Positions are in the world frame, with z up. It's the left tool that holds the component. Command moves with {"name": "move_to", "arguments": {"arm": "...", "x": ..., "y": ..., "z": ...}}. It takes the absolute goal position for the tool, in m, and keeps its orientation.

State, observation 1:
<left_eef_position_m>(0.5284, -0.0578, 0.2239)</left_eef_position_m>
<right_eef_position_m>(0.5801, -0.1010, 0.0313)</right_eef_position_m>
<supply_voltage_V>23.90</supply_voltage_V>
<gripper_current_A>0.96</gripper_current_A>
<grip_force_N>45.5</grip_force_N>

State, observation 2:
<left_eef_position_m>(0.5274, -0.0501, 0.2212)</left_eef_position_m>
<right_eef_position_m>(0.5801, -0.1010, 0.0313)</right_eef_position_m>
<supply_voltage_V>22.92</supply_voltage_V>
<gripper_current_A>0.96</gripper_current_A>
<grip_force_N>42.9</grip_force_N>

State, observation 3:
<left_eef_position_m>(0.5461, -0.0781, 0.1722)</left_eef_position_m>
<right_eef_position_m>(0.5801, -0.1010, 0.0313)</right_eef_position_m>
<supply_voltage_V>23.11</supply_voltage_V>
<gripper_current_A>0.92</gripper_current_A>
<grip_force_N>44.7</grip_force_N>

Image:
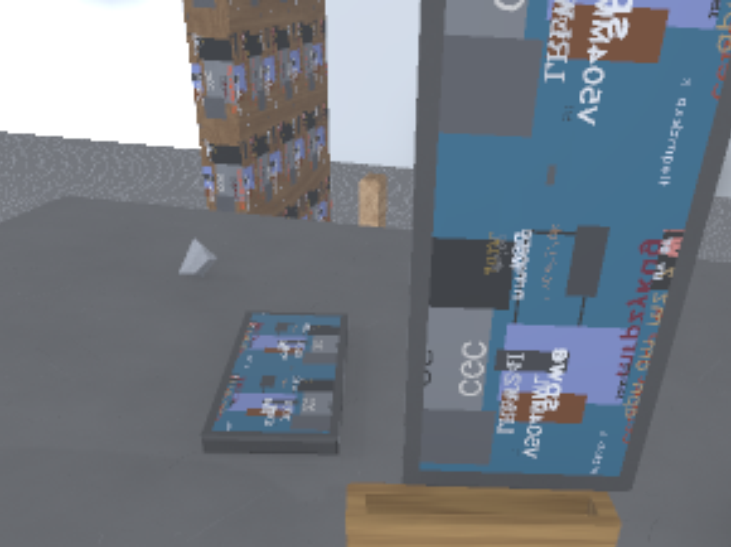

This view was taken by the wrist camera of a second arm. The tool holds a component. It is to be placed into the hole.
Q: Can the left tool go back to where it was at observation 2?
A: {"name": "move_to", "arguments": {"arm": "left", "x": 0.5274, "y": -0.0501, "z": 0.2212}}

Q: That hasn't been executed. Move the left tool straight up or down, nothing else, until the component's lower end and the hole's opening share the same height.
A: {"name": "move_to", "arguments": {"arm": "left", "x": 0.5461, "y": -0.0781, "z": 0.1676}}
